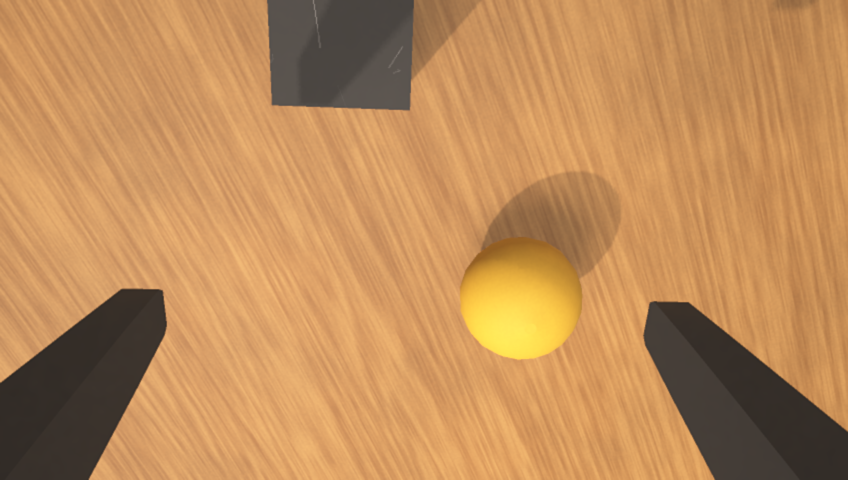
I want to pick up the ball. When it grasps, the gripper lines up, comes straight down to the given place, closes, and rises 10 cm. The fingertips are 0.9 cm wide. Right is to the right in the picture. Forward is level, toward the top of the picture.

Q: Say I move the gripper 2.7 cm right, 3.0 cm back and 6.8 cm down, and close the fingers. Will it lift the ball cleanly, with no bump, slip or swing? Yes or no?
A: Yes

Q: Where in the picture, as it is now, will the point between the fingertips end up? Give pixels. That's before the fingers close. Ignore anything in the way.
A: (500, 287)

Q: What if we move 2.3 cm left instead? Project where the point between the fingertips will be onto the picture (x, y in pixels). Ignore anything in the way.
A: (285, 315)

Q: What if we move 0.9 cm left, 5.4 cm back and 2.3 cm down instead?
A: (374, 459)

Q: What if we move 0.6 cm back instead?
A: (409, 340)

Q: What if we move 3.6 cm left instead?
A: (219, 316)

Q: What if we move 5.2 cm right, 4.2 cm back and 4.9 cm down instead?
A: (592, 355)

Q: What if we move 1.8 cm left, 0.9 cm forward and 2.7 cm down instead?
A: (326, 216)

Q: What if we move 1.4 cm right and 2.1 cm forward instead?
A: (487, 206)
